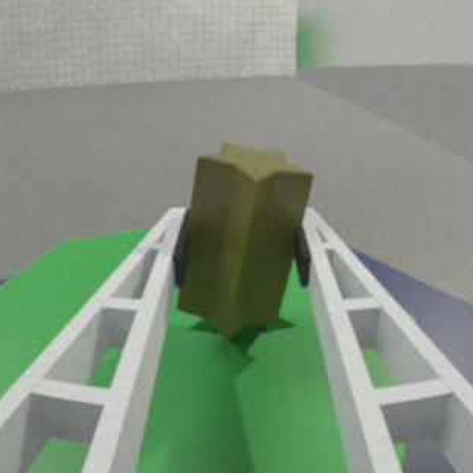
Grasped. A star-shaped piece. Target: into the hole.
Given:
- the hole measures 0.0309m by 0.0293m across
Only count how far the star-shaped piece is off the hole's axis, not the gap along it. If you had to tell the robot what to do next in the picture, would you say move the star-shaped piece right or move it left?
I'd say move it right.

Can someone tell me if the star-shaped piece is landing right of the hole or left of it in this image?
It's landing left of it.

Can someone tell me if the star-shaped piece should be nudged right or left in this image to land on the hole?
It should be nudged right.

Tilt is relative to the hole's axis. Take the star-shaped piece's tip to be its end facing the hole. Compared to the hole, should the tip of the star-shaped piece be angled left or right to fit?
Right.

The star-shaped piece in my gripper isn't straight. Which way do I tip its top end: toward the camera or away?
Toward the camera.

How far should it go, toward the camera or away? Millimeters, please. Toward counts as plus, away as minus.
-6.9 mm
